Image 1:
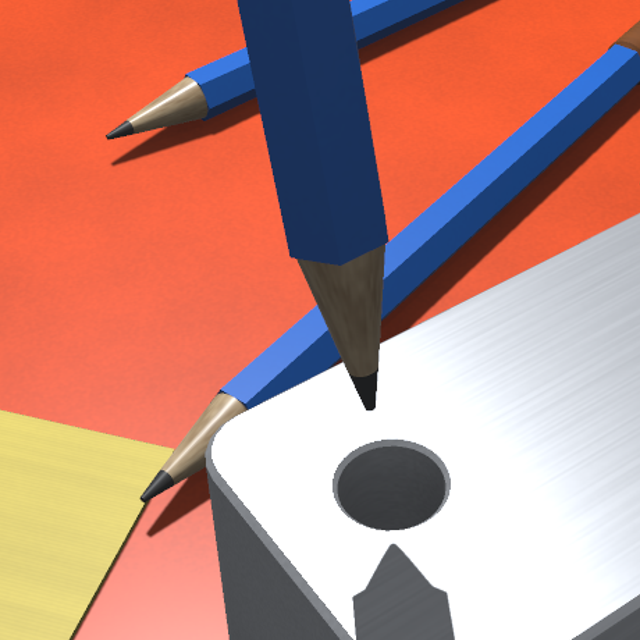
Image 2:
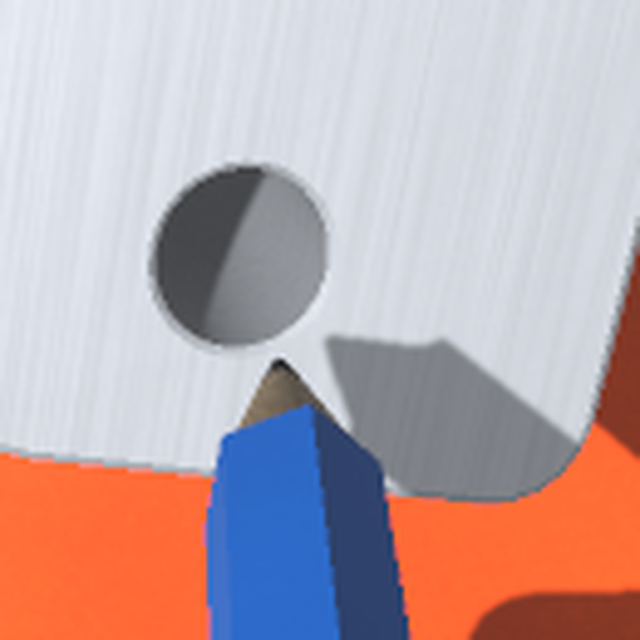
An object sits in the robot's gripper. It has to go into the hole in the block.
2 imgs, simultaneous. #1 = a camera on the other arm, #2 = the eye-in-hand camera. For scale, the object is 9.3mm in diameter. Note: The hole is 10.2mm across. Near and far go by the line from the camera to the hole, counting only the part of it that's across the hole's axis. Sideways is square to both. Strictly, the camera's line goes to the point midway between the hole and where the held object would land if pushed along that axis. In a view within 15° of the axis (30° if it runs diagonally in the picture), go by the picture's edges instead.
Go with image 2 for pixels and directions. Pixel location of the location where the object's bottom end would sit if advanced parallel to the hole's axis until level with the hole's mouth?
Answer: (238, 298)

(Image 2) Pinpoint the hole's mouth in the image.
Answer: (243, 261)

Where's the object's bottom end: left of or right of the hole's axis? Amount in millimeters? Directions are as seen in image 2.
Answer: Left, 1 mm

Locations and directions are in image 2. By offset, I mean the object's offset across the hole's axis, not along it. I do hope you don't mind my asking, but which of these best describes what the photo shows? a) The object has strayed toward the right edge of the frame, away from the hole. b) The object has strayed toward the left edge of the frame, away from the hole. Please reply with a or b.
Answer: b

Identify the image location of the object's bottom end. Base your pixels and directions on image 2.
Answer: (279, 366)

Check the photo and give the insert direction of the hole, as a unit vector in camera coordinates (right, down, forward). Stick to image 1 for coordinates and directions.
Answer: [0.00, 0.79, 0.61]

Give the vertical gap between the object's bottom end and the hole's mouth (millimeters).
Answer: 12 mm

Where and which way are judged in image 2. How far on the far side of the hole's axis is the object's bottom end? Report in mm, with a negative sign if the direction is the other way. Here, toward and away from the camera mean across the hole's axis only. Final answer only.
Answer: 2

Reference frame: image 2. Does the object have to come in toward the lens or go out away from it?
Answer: in

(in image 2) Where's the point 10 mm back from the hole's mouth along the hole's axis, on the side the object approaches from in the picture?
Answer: (278, 317)

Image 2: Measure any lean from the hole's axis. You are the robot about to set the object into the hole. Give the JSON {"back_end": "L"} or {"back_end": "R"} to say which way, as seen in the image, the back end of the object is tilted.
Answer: {"back_end": "L"}

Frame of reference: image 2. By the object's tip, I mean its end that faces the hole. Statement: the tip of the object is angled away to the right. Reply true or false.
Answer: true

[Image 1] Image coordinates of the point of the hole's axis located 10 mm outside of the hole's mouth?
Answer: (389, 409)

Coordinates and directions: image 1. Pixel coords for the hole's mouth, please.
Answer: (391, 483)

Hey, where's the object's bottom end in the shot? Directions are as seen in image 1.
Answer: (370, 407)

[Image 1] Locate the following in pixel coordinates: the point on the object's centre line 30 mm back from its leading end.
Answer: (315, 111)

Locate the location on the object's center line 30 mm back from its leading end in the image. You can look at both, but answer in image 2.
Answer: (302, 588)

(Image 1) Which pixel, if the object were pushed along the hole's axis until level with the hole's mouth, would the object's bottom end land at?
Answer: (373, 494)

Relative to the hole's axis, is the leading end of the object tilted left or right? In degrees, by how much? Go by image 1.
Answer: Right, 7°

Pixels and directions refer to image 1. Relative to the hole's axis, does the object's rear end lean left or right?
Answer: Left
